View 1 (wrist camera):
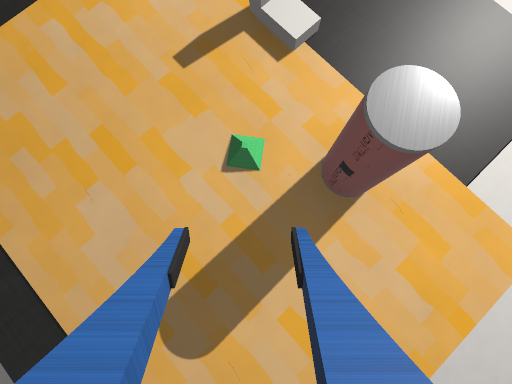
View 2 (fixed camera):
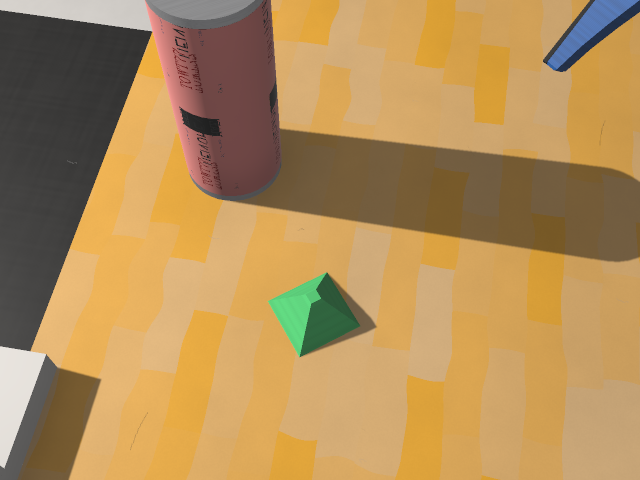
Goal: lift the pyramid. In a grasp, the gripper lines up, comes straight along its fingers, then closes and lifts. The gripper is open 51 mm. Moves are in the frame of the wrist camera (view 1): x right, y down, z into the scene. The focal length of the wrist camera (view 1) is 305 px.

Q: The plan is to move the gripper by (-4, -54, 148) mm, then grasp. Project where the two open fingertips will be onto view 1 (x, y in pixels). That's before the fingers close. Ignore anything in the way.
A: (217, 158) and (269, 158)

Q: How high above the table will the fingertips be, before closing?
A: 7 mm

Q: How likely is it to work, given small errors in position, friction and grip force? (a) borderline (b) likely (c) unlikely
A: c

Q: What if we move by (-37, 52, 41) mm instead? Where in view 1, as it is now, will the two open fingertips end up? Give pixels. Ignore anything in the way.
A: (144, 306) and (224, 306)

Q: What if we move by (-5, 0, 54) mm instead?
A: (199, 223) and (275, 223)

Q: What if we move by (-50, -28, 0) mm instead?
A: (90, 177) and (191, 177)

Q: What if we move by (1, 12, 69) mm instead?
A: (211, 236) and (281, 236)
